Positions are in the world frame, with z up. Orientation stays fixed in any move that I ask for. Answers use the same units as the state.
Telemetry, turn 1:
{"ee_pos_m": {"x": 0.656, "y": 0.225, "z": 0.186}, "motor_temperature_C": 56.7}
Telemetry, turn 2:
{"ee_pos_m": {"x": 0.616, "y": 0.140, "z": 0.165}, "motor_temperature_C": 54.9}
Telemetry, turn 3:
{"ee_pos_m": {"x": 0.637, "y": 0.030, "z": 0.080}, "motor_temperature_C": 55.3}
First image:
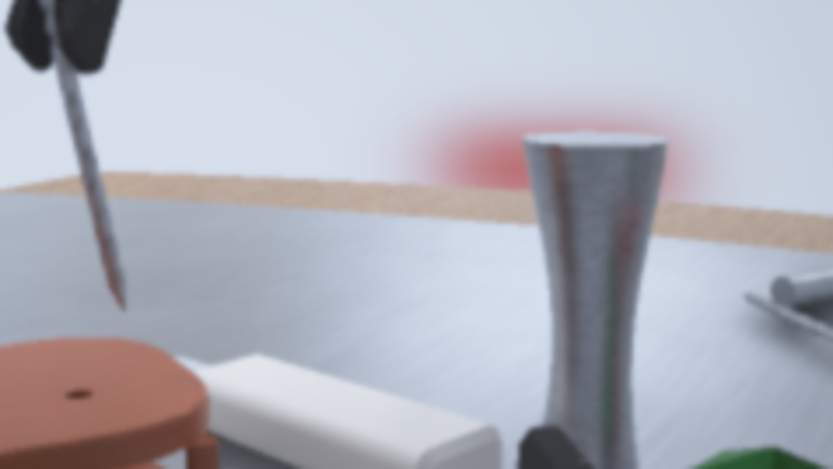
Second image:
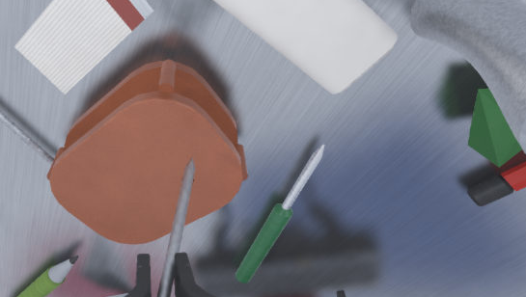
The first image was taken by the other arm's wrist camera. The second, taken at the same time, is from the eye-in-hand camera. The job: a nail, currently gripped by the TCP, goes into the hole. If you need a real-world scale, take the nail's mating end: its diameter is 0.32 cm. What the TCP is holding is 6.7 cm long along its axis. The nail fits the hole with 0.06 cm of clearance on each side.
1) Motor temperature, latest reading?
55.3 C

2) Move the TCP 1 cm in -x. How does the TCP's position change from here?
{"x": -0.010, "y": 0.000, "z": 0.000}
